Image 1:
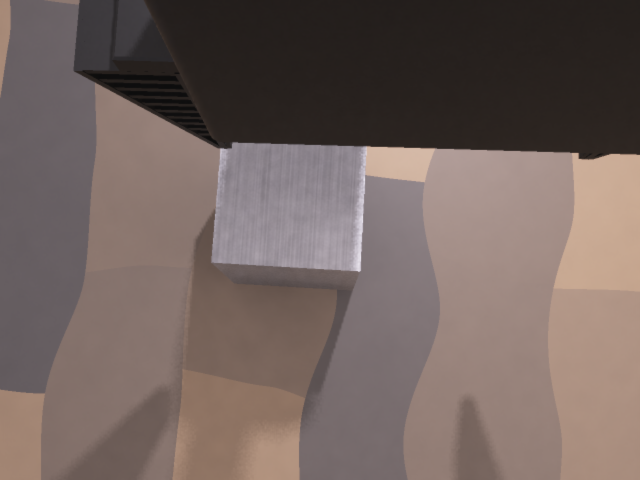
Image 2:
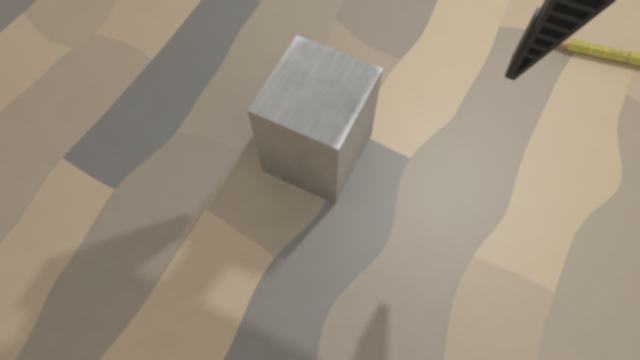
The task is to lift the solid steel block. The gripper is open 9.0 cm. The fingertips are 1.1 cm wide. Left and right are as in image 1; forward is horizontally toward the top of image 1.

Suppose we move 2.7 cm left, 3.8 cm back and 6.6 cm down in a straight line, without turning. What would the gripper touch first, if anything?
Nothing
